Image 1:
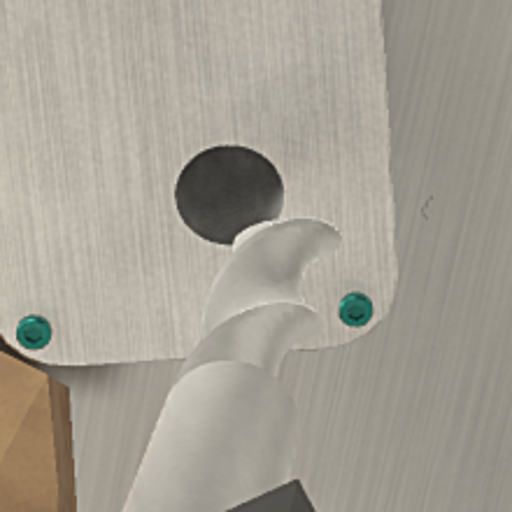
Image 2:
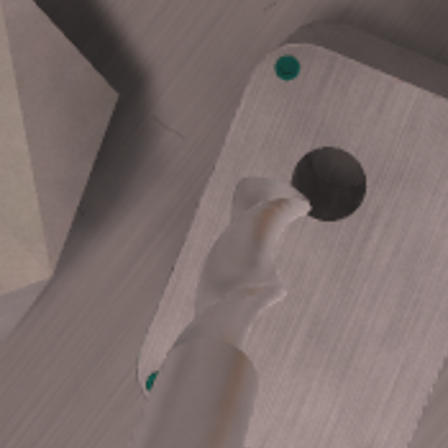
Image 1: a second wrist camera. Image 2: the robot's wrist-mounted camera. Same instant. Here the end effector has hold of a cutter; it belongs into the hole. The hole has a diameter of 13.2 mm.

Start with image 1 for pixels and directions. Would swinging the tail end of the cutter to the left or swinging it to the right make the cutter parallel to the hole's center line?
right

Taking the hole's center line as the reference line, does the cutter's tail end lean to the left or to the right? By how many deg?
left, 5.0°

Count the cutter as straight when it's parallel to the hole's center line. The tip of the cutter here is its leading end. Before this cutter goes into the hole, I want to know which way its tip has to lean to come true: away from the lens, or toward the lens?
Toward the lens

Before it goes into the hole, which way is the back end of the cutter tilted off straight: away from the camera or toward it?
The back end is tilted 8.0° toward the camera.

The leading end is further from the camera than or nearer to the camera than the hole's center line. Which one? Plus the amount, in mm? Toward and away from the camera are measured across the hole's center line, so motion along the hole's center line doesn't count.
nearer, 2 mm
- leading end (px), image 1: (287, 242)
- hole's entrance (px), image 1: (229, 195)
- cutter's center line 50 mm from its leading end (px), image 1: (243, 383)
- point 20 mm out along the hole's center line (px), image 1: (226, 264)
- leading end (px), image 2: (273, 196)
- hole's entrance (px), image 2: (328, 184)
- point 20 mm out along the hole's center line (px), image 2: (314, 210)
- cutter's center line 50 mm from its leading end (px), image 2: (223, 339)
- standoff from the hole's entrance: 18 mm
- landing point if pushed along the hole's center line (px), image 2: (288, 174)
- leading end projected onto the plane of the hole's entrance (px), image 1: (287, 183)

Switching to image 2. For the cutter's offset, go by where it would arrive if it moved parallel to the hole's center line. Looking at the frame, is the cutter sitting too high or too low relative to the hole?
Too high

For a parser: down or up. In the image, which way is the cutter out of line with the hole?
up

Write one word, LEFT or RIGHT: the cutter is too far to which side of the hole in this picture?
LEFT

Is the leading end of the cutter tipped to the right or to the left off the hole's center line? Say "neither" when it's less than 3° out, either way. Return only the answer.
neither
